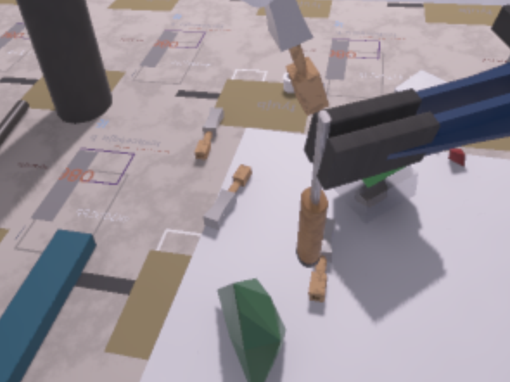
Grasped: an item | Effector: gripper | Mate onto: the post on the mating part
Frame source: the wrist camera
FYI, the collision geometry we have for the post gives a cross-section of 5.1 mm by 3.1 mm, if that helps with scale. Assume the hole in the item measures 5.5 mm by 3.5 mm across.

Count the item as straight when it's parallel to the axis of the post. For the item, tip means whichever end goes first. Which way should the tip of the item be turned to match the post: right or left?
Left

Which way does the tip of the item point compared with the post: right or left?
Right

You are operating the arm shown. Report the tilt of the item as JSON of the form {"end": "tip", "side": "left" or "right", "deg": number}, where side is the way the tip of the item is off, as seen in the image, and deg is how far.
{"end": "tip", "side": "right", "deg": 17}

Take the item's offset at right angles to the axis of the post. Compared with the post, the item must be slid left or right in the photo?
Right

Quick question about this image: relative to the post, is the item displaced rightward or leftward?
It's displaced leftward.

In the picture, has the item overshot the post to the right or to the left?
It has overshot to the left.

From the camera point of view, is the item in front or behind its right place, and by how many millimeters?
Behind, 3 mm

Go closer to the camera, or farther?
Closer.

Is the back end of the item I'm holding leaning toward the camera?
No.
